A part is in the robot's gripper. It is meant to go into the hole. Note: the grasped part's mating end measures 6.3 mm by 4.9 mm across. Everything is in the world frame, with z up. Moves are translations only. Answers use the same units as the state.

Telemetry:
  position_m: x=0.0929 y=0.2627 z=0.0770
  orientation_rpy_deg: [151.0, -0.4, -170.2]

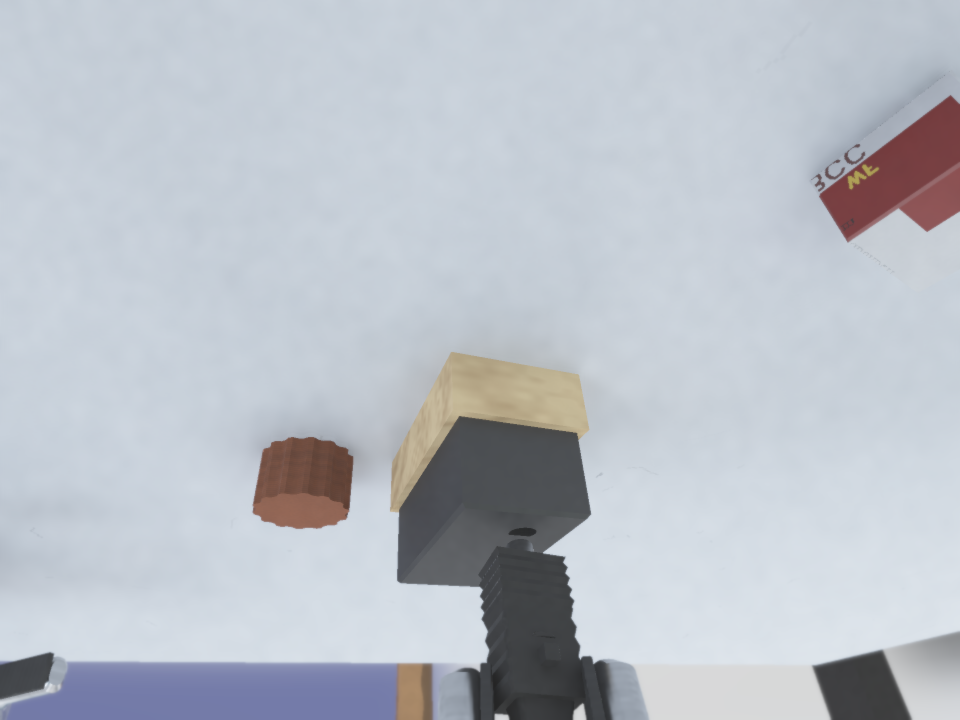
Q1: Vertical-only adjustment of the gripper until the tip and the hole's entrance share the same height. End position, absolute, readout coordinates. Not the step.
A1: x=0.0929 y=0.2627 z=0.0737
